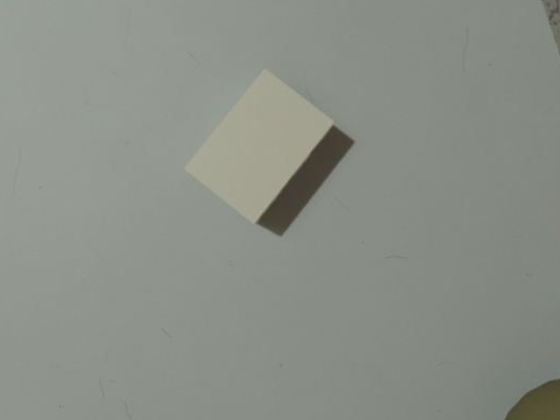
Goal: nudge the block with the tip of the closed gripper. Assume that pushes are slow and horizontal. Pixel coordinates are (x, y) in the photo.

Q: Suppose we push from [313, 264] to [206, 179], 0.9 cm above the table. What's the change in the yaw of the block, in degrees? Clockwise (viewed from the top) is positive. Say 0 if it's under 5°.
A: 52
